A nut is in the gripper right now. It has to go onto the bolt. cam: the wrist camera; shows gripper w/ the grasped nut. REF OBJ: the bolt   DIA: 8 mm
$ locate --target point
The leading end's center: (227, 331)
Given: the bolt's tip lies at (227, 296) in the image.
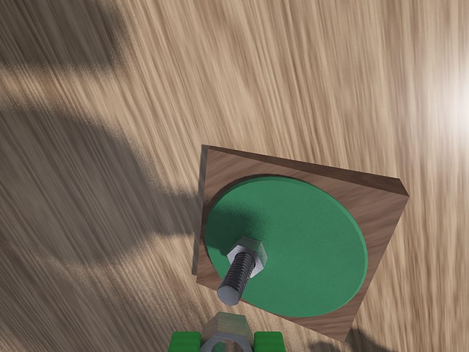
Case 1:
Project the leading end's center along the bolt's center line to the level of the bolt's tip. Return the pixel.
(237, 307)
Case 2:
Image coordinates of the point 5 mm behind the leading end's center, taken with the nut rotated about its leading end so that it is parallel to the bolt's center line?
(221, 347)
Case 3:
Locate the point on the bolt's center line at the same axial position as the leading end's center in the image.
(216, 319)
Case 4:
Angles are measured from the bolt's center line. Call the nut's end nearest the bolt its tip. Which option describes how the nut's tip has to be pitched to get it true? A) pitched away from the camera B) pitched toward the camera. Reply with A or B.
B
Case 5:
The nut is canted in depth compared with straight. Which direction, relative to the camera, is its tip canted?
Away from the camera
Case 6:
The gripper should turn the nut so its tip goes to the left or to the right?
So the tip goes to the right.
